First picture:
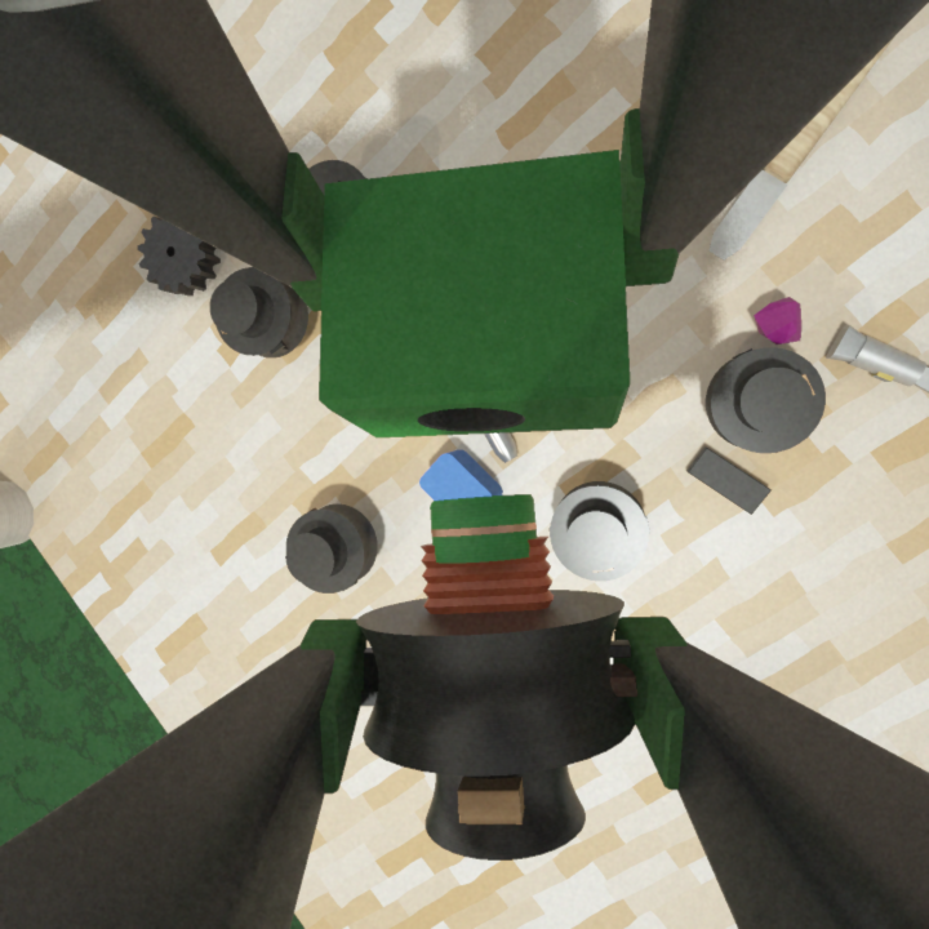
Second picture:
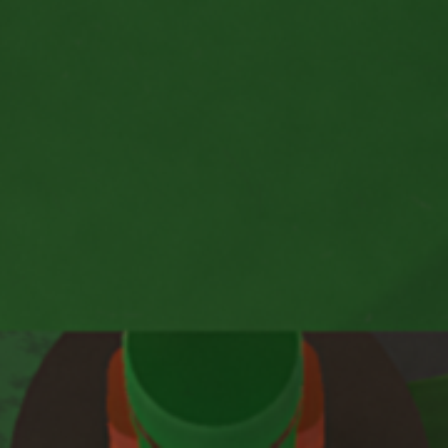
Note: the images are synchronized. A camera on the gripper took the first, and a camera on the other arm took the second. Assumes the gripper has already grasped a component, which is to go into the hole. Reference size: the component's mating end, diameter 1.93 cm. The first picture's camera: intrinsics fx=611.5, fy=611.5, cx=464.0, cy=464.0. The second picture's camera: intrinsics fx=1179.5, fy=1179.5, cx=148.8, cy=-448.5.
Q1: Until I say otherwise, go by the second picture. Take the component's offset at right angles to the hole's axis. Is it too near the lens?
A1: Yes

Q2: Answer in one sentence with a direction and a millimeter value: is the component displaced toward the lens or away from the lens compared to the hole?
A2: It is displaced 1.9 mm toward the lens.

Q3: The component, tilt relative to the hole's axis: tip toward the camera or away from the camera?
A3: toward

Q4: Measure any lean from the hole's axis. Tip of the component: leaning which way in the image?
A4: Left

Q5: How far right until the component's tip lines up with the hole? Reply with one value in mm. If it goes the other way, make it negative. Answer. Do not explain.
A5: -2.2
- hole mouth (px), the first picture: (471, 420)
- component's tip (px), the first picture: (481, 497)
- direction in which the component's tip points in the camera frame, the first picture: [-0.07, -0.99, 0.08]
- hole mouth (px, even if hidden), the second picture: (193, 209)
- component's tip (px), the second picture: (212, 336)
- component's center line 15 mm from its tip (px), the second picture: (216, 427)
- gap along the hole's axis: 15.1 mm
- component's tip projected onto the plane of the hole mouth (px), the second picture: (214, 225)
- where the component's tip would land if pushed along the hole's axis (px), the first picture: (480, 418)

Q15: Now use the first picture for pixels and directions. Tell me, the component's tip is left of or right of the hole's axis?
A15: right

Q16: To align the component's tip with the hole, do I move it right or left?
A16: left
